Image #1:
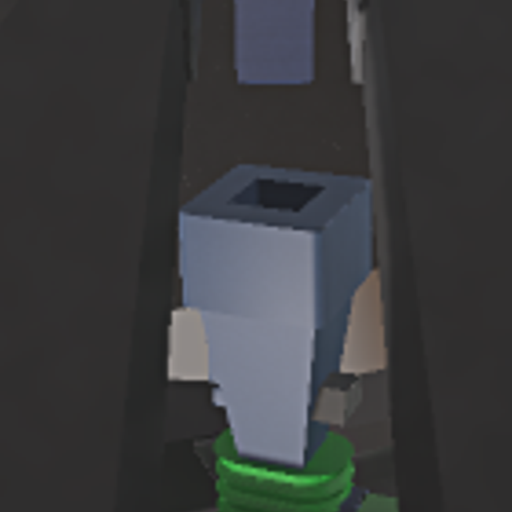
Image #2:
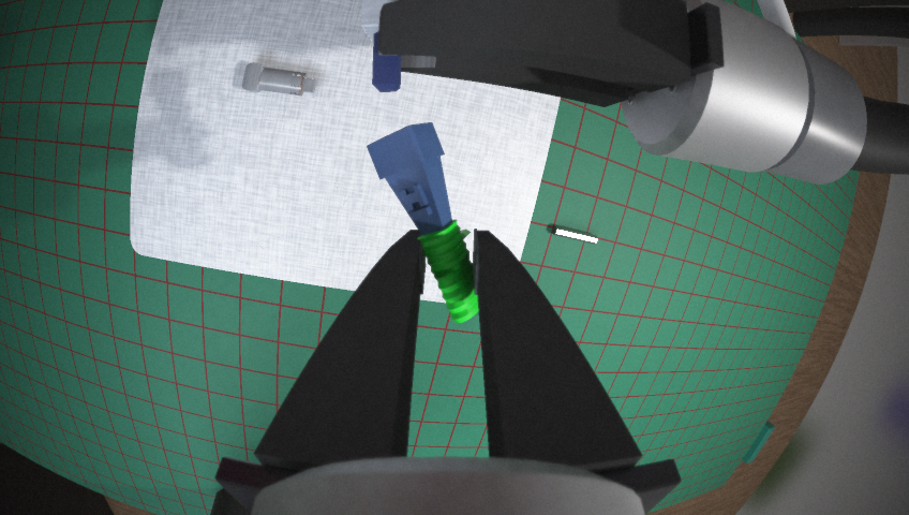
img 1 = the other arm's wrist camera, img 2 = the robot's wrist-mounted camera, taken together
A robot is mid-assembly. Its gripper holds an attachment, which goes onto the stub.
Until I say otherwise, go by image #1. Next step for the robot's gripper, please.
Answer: Tilt the attachment's tail end 21.5° to the far side, pivoting on its leading end. Roll it 22.8° clockwise, as seen from its tail end. Move the attachment 4.9 mm to the far side. Then slide it straight on.
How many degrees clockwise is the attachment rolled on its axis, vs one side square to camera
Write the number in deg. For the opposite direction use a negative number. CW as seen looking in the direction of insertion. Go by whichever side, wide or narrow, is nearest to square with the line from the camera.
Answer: -23.1
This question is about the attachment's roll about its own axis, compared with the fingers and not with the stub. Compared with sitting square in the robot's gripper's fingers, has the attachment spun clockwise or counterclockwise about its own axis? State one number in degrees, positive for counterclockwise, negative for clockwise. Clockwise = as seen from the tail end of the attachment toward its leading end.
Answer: 22.6
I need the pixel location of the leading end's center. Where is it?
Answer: (277, 194)
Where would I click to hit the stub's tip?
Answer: (274, 70)
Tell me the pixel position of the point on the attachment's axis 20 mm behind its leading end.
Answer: (280, 339)
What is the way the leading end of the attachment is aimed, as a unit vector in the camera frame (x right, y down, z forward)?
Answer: [-0.01, -0.98, -0.18]
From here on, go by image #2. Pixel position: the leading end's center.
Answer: (399, 133)
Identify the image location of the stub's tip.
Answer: (386, 90)
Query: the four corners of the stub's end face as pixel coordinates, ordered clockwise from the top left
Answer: (377, 89), (393, 88), (395, 91), (380, 92)
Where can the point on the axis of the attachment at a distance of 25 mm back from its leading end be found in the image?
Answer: (425, 198)
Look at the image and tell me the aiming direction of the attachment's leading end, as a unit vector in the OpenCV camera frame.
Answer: [-0.36, -0.90, -0.24]
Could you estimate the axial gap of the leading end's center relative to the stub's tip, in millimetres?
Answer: 15.4
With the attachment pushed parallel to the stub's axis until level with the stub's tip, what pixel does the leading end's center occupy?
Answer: (400, 90)
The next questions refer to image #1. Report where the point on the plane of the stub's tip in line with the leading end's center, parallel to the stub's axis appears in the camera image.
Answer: (276, 95)
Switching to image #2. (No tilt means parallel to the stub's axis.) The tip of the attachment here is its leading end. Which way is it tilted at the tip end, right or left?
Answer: left
